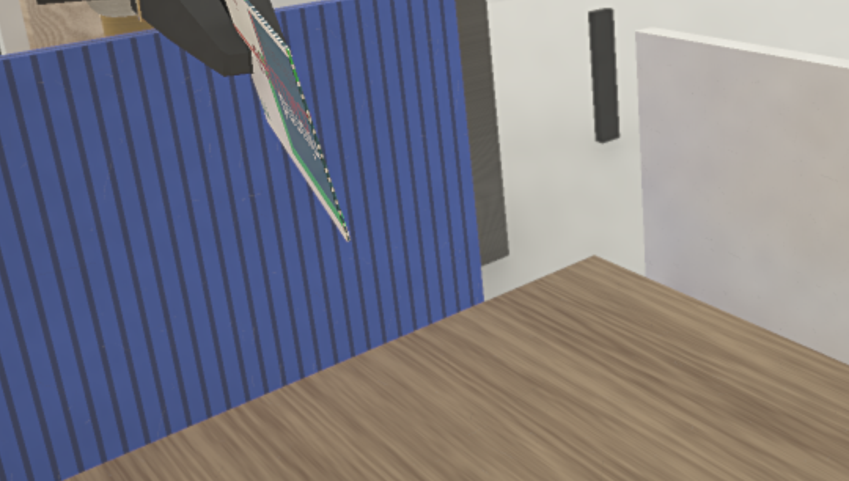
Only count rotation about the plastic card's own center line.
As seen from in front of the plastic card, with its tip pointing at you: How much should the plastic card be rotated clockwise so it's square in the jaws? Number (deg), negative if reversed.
12

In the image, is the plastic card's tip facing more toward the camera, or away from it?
Toward
